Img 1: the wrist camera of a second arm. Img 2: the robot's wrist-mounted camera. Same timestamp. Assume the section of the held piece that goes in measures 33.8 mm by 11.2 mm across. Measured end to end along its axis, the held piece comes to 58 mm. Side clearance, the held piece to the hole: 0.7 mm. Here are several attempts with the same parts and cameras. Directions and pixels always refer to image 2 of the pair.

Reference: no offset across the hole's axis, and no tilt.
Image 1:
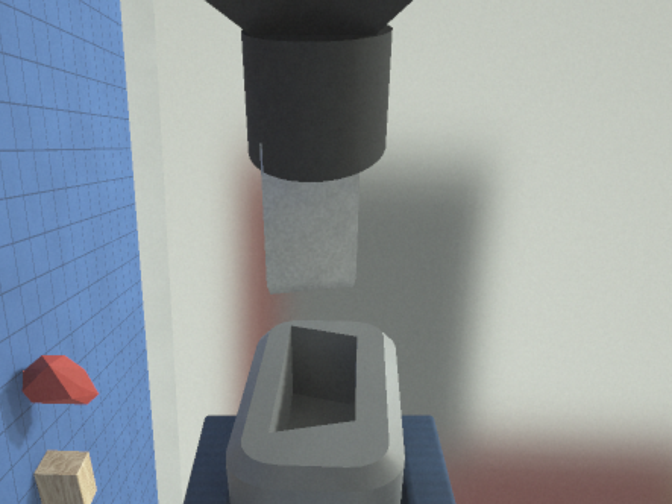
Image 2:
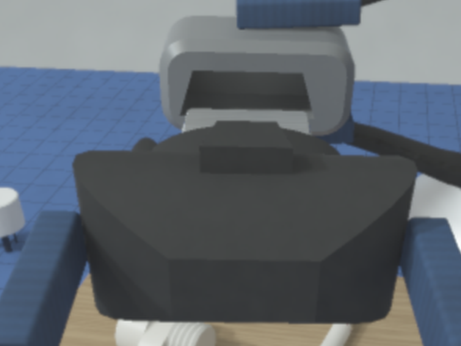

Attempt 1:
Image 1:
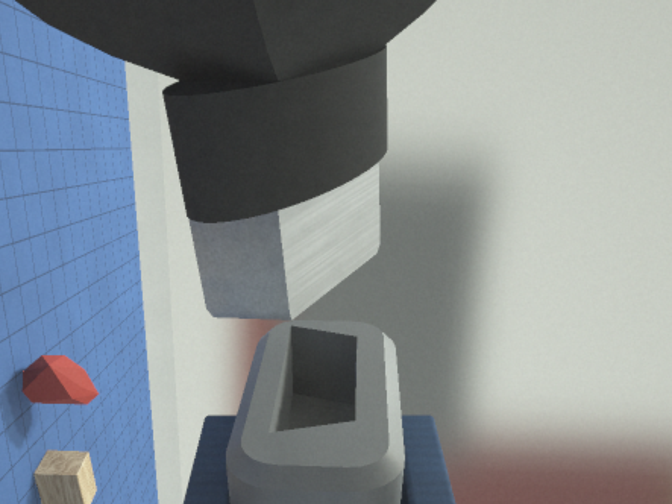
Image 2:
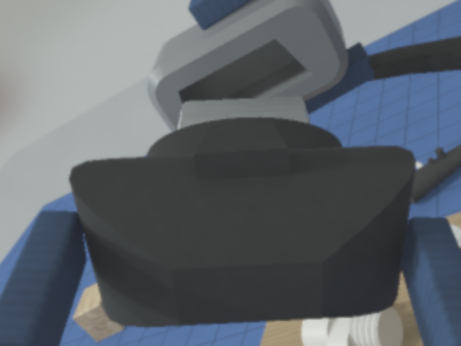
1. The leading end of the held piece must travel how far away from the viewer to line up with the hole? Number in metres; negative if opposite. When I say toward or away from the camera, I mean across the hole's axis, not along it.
-0.0005

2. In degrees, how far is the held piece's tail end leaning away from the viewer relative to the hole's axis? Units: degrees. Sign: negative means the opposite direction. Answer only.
3.0

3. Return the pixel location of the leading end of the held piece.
(243, 119)

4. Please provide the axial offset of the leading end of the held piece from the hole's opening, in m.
0.0169
